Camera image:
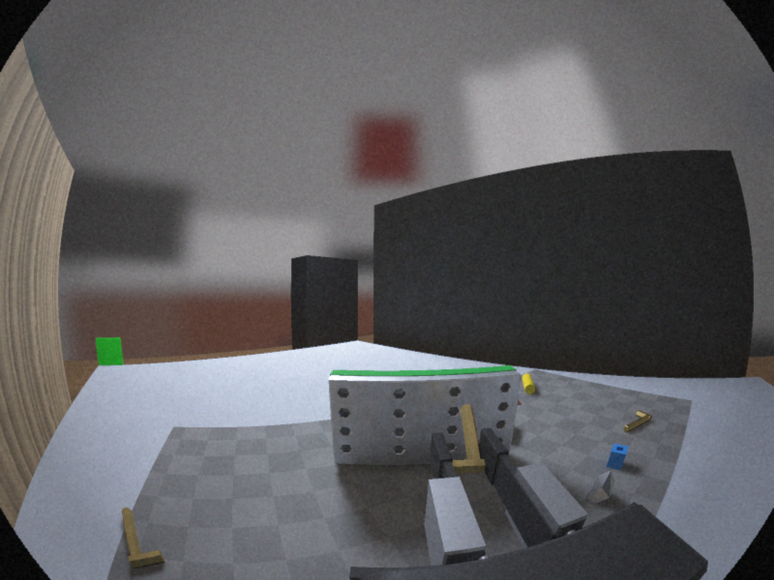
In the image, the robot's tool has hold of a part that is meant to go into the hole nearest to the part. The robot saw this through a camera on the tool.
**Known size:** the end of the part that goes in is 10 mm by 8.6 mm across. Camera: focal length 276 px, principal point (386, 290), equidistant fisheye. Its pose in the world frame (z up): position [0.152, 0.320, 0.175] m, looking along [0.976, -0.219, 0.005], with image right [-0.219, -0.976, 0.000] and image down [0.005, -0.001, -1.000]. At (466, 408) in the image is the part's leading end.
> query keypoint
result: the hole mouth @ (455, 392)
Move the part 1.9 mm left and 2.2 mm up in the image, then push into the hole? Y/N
No. Swing the part's back end 6 degrees right and 19 degrees up in the image, pivoting on its leading end. Then make that move, and guide it straight in.
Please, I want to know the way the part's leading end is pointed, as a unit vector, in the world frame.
[0.89, -0.31, 0.33]
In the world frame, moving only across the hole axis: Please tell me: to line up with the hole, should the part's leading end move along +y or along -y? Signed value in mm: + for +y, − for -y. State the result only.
1.9
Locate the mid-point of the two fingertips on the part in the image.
(460, 446)
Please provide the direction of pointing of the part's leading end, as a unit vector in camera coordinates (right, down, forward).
[0.11, -0.32, 0.94]
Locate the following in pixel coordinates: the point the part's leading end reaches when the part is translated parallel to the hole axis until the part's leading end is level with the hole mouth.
(456, 394)
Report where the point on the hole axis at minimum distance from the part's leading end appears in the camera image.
(464, 405)
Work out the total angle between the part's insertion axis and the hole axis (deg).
20
